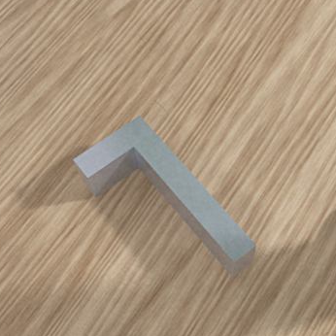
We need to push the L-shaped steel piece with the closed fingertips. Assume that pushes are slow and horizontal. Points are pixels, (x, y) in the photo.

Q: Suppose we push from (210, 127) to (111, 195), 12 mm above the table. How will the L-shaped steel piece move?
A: It slides, and turns counterclockwise by about 45° (seen from above).
